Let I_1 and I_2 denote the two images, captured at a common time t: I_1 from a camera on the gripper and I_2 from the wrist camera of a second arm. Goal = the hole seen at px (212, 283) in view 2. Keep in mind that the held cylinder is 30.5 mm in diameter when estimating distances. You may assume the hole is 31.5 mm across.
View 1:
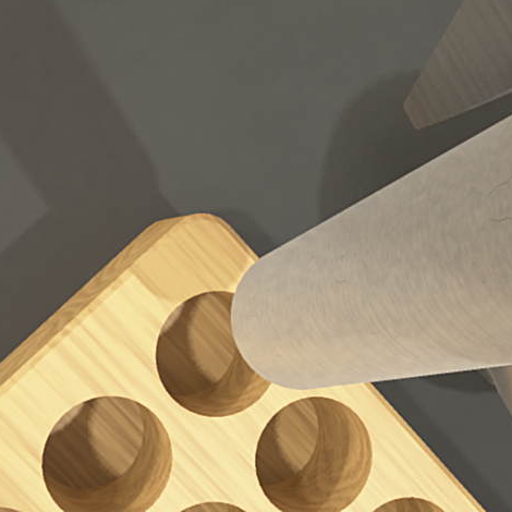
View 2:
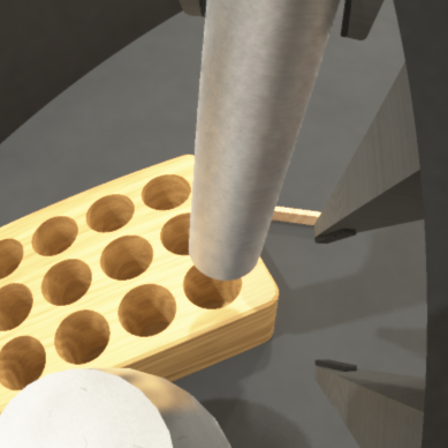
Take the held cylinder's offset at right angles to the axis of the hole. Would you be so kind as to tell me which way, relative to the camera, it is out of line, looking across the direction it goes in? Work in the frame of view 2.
Toward the camera

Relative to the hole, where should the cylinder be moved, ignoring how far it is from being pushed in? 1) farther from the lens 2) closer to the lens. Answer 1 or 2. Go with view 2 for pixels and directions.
1

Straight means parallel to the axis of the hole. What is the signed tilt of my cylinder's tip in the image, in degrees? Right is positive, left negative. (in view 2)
-8°

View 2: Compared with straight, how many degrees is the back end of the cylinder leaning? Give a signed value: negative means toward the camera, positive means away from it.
-4°

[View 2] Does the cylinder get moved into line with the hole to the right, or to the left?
left

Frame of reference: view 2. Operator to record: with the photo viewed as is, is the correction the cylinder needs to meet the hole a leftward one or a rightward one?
Leftward

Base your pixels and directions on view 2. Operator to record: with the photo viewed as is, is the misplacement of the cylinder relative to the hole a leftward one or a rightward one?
Rightward
